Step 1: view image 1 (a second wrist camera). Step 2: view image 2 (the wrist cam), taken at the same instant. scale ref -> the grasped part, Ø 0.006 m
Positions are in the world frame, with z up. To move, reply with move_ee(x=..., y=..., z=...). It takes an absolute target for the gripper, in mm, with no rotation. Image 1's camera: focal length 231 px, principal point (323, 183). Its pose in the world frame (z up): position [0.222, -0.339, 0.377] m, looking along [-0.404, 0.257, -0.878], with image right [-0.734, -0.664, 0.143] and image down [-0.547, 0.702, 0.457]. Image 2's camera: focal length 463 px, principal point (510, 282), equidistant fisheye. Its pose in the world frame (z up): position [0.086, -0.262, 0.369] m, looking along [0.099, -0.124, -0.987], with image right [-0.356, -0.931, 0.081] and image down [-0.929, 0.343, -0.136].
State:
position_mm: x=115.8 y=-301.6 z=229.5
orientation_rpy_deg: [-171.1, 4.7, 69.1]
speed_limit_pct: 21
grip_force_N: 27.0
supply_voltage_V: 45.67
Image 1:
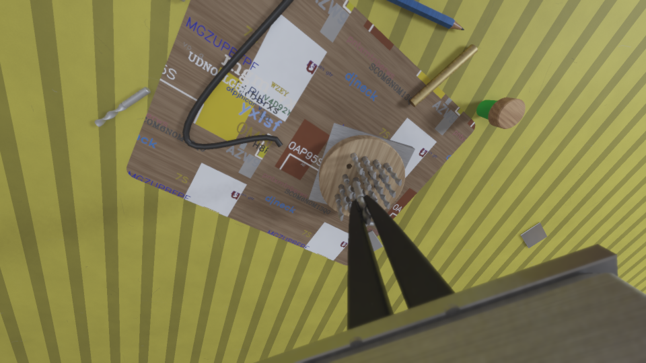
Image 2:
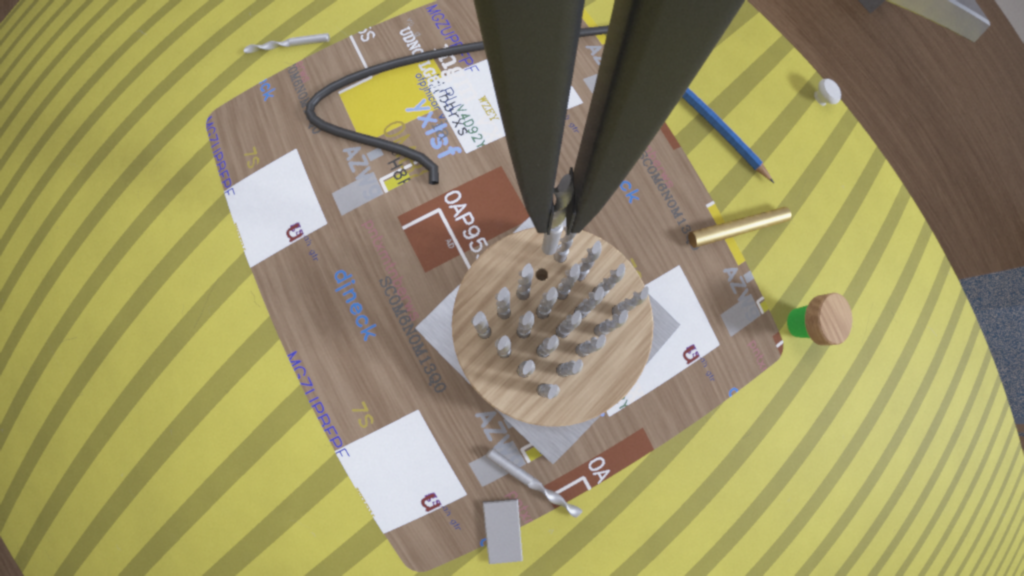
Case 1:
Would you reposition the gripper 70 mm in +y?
move_ee(x=115.8, y=-231.6, z=229.5)
